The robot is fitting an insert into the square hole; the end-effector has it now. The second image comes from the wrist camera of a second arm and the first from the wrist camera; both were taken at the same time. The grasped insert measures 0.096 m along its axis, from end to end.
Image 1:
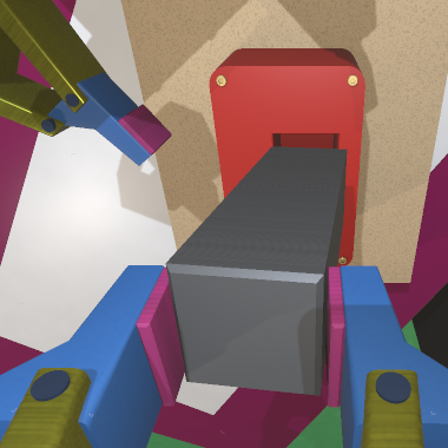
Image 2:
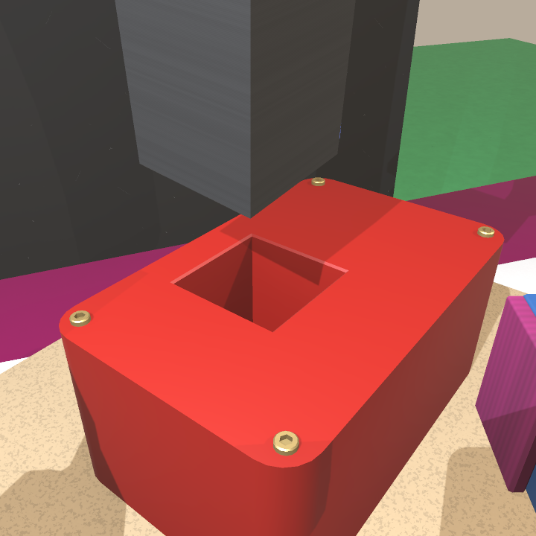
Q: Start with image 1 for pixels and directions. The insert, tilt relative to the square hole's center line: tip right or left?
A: Right
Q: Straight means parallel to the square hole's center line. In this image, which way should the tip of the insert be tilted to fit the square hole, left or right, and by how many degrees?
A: Left, 7 degrees
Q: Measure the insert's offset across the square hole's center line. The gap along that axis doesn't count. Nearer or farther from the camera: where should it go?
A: farther
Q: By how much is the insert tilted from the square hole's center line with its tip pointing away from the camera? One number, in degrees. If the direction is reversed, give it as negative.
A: 7
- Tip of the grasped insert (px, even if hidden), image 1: [309, 183]
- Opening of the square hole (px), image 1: [306, 165]
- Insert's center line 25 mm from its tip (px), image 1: [300, 205]
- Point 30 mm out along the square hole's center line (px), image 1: [305, 194]
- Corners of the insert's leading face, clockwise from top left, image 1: [275, 148], [343, 151], [341, 216], [277, 212]
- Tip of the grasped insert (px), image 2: [240, 163]
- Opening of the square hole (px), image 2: [260, 276]
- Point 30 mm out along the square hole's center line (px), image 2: [260, 157]
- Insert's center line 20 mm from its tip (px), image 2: [239, 70]
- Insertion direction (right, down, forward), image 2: [0.00, 0.84, 0.54]
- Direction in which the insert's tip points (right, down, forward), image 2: [-0.02, 0.74, 0.68]
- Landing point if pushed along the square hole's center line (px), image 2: [242, 282]
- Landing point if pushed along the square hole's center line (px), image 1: [309, 155]
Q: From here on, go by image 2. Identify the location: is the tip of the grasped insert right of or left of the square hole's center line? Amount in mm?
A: 4.3 mm left
